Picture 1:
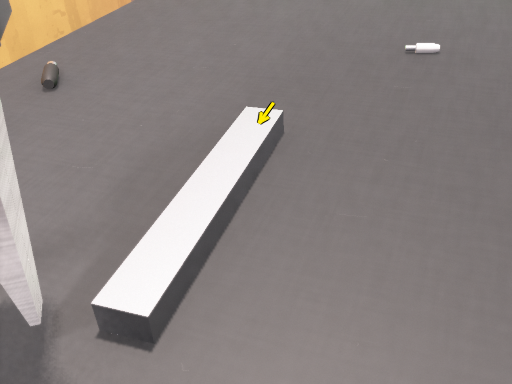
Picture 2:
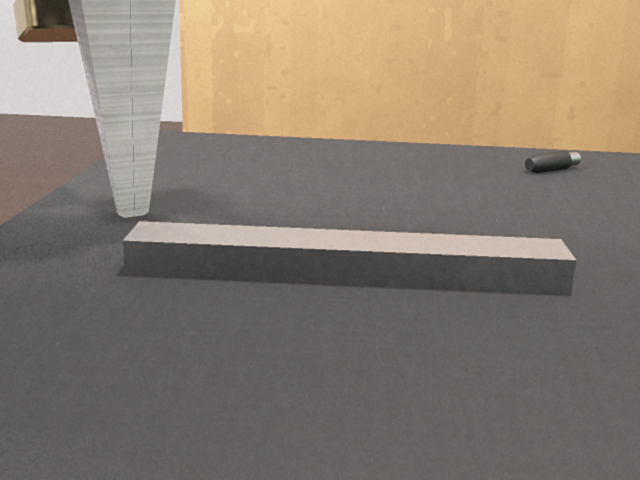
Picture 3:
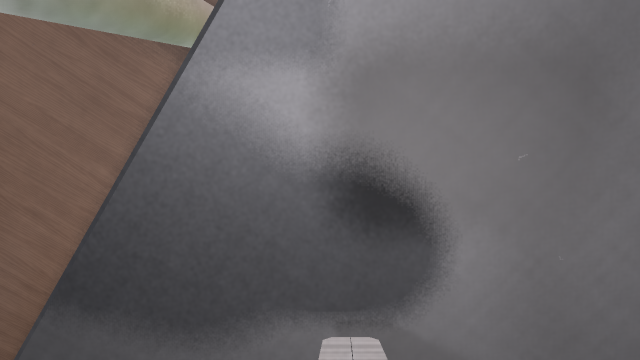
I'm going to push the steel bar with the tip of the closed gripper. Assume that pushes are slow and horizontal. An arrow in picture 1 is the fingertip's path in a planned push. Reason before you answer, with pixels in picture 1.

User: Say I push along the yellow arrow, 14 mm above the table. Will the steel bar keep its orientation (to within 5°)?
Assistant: Center of mass: [211, 196]
Path: [272, 103] to [259, 121]
Looking along the push, its line passes 1 mm left of the center of mass.
That leaves almost no lever to turn it.
Answer: Yes
